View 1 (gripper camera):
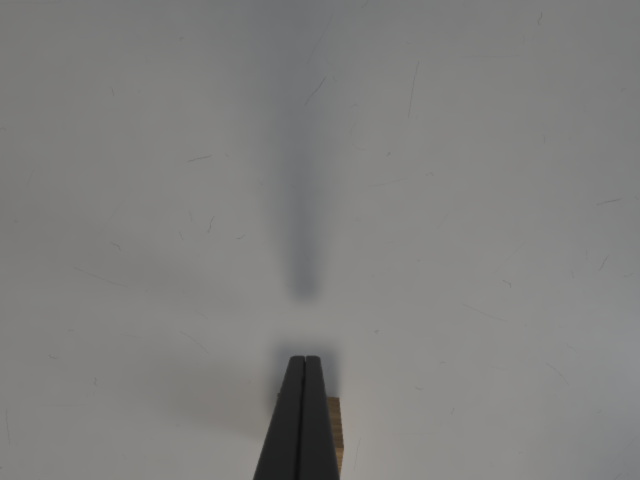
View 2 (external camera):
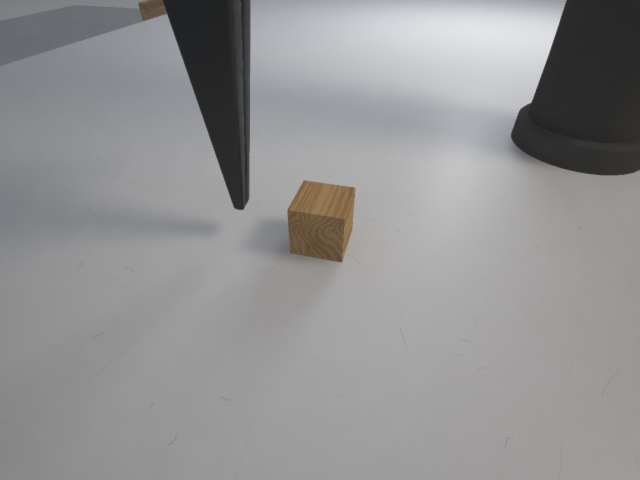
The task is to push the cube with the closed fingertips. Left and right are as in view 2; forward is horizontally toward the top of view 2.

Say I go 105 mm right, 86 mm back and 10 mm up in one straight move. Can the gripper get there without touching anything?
No
